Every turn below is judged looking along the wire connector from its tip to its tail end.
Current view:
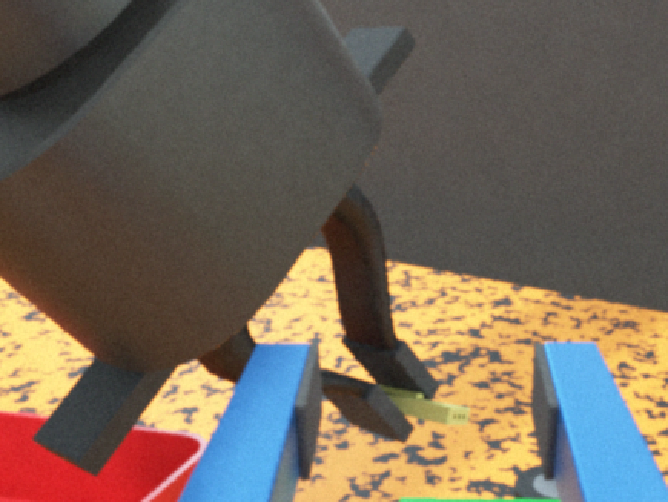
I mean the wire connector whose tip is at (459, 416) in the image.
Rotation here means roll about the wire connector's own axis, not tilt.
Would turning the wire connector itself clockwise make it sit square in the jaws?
yes
